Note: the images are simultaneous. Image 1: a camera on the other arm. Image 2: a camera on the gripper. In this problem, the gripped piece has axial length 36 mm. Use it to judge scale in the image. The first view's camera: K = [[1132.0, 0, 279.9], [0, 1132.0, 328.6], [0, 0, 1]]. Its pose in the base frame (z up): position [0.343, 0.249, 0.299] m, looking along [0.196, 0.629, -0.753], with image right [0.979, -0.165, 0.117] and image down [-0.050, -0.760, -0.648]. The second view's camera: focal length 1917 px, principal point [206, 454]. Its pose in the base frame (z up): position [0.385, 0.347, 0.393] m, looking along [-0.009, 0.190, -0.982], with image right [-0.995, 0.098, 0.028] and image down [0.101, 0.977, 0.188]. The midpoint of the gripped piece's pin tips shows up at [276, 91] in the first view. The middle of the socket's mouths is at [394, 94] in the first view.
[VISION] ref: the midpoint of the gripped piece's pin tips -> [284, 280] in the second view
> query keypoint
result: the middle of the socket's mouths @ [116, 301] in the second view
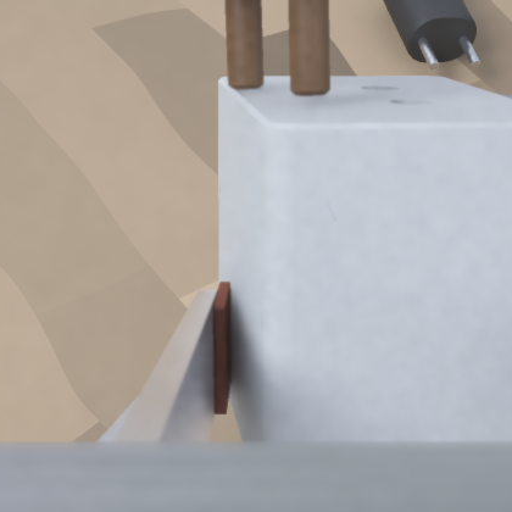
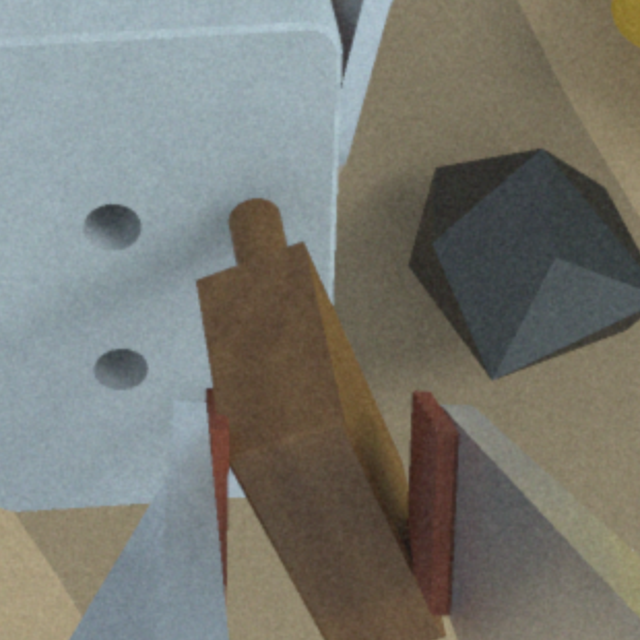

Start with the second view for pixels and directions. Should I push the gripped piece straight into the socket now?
No. Swing the gripped piece's rear end 2 degrees closer to the camera, pivoting on its tip. Turn it 20 degrees clockwise, as seen from its rear end. Shift the gripped piece 16.5 mm left and 0.6 mm farther from the camera. Then guide it straight in.

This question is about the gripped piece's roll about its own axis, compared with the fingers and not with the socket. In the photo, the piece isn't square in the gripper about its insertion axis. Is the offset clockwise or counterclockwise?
Counterclockwise

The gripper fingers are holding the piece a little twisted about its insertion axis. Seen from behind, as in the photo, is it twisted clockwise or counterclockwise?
Counterclockwise
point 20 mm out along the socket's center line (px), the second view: [126, 438]
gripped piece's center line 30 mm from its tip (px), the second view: [331, 503]
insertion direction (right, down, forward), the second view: [-0.08, -0.68, 0.73]
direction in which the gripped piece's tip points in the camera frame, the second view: [-0.11, -0.70, 0.70]
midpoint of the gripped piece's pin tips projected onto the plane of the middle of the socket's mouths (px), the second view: [283, 276]
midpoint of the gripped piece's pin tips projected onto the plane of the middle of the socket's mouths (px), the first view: [276, 96]

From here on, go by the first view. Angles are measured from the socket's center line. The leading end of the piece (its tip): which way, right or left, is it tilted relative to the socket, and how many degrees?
Right, 2°

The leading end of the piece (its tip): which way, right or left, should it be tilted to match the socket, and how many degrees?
Left, 2°
